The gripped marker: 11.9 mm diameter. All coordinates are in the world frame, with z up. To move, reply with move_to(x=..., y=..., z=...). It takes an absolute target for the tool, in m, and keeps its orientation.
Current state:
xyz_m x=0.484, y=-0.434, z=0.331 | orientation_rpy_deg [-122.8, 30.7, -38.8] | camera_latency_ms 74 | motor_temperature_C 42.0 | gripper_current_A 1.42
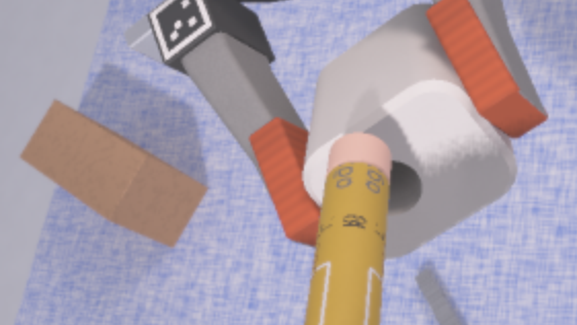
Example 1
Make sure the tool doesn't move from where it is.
move_to(x=0.484, y=-0.434, z=0.331)
